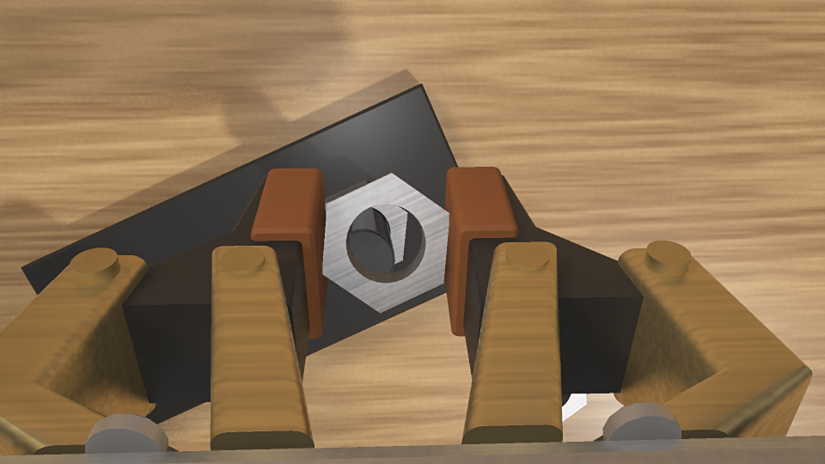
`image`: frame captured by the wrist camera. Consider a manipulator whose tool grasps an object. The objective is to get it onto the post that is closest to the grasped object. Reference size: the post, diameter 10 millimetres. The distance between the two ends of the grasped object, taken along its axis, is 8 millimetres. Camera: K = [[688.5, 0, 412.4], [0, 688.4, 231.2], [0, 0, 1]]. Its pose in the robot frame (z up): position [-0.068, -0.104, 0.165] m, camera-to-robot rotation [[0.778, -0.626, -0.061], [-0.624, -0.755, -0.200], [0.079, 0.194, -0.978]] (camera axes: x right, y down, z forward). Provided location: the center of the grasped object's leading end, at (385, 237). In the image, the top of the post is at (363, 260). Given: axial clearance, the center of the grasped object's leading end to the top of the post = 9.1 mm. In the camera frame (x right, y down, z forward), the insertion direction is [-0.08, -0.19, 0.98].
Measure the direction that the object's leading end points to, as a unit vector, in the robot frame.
[-0.03, -0.10, -0.99]

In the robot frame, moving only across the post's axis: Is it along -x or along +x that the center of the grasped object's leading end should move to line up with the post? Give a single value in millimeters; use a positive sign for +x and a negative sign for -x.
-5.9

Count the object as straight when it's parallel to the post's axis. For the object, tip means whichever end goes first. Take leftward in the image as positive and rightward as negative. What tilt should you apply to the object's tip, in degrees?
2°

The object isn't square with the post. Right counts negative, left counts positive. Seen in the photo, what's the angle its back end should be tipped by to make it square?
-2°

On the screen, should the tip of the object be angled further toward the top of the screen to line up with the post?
Yes

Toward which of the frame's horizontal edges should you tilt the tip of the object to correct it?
Toward the top edge

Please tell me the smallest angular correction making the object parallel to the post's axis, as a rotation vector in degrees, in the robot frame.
[6, -2, 0]

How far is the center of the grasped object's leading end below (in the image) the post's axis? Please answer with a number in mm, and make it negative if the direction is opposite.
-5.5

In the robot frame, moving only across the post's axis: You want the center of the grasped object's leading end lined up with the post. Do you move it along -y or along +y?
-y

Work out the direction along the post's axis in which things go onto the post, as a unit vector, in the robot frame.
[0.00, 0.00, -1.00]

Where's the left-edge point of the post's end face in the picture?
(333, 260)

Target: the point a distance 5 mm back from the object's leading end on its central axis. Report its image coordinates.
(385, 240)

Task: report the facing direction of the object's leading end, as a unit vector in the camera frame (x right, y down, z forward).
[-0.04, -0.09, 0.99]

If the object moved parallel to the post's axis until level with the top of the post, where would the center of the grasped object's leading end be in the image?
(383, 225)

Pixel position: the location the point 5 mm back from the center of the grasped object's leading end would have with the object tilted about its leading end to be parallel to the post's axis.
(387, 244)
